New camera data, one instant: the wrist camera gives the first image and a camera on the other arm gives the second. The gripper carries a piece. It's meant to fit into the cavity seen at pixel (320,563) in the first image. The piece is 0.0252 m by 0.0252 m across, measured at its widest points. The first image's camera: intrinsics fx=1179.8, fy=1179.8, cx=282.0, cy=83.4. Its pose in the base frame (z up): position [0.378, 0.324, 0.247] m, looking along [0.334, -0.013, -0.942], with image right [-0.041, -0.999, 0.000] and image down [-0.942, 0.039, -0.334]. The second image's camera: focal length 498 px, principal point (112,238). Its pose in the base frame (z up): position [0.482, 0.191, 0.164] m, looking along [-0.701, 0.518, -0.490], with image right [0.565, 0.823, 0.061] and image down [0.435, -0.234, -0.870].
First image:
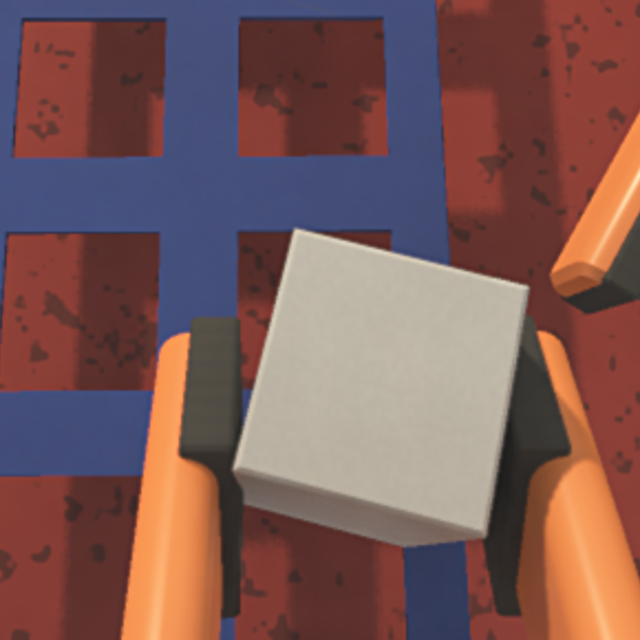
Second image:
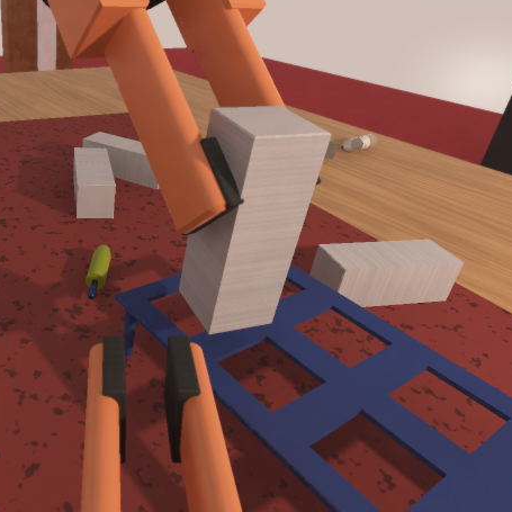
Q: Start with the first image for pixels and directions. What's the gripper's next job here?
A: Tilt the piece's rear end 3° down in the image, pivoting on its leading end. Roll it 15° counterclockwise, as seen from its rear end. Move the piece 3.3 mm left and 18.2 mm down in the image. Then slide it straight in.

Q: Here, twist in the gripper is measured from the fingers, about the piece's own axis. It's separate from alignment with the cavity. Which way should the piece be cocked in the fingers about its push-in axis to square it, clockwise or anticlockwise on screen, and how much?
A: anticlockwise, 15°
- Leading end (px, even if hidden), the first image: (342,442)
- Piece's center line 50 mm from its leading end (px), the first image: (368,402)
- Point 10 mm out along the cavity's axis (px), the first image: (321,566)
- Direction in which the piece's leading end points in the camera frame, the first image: [-0.02, 0.38, 0.93]
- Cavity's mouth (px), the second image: (193,307)
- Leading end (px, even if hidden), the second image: (223,307)
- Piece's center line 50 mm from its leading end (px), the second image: (253,185)
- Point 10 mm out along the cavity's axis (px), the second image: (196,287)
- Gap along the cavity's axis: 13.6 mm
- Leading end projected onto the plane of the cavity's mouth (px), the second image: (217,335)
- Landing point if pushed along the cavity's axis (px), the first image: (338,446)

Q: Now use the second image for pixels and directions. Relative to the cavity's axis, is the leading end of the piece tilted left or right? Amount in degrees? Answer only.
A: Left, 1°

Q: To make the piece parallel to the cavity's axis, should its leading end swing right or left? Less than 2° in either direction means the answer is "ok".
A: ok
